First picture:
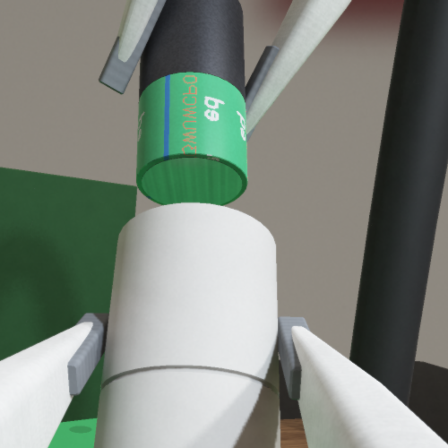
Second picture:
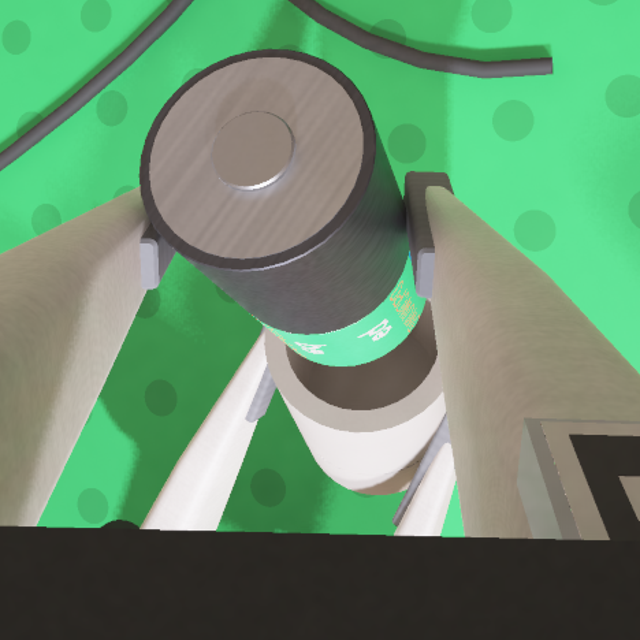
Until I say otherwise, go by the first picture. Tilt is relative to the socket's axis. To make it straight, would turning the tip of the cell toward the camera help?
Yes
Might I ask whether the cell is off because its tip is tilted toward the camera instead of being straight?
No
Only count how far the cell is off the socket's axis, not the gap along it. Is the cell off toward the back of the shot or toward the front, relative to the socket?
Toward the back
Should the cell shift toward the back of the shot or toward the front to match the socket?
Toward the front
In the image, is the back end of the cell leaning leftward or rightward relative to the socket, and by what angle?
Leftward, 2°
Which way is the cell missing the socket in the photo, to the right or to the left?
It's missing it to the left.
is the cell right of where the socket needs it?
no
